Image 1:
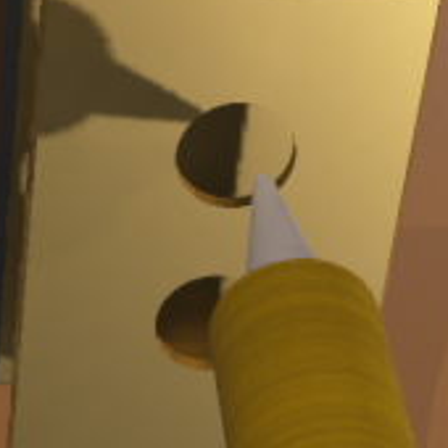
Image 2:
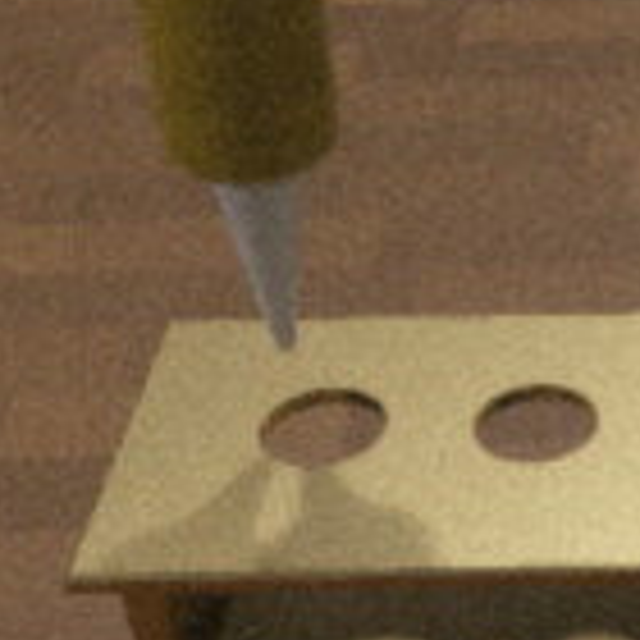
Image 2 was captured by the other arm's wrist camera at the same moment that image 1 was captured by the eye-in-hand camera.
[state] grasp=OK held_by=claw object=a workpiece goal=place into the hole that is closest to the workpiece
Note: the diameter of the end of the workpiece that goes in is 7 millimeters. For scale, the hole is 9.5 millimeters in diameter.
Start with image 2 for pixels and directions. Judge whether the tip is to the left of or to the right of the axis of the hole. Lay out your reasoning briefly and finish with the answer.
Tip at [286, 347], hole at [323, 426]
Gap along the axis ≈ 6.8 mm
Pushed straight in, it lands at [301, 419]
Its miss has a component of 20.3 px to the left
Scale that way ≈ 13.76 px/mm
Offset = 20.3 / 13.76 = 1.5 mm
Final answer: left
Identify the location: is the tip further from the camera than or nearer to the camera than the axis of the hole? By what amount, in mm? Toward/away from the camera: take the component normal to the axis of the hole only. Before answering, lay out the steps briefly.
Image 2: tip at [286, 347], hole at [323, 426]
Image 1: tip at [262, 181], hole at [236, 156]
Let g be the gap along the axis, d the offset away from image 2's camera, and s the offset to the right in image 2
s ≈ -1.5 mm
In image 2 it looks 6.3 mm out along the axis: 0.79 g + 0.61 d = 6.3
In image 1 it looks 1.5 mm across the axis (right is positive): 1.0 d - 0.04 s = 1.5
Solving: g = 6.9 mm, d = 1.4 mm
Final answer: 1.4 mm further
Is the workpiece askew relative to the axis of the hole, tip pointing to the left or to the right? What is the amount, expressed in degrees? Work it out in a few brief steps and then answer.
Tip at [286, 347]
20 mm back along its center line: [249, 111]
If it were straight, that would be at [236, 109]
The difference has a component of 12.1 px to the right
At about 15.41 px/mm, that's 12.1 / 15.41 = 0.8 mm
Its back end leans asin(0.8 / 20) = 2° that way, so its tip points to the left
Final answer: 2° left
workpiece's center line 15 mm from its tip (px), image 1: [288, 300]
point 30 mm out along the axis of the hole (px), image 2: [252, 74]
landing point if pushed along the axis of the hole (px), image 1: [250, 136]
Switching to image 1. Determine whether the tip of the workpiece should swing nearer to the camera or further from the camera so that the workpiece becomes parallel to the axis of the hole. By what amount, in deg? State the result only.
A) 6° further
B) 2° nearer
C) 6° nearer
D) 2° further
D
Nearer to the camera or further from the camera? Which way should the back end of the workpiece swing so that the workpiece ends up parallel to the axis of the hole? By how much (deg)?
2° nearer
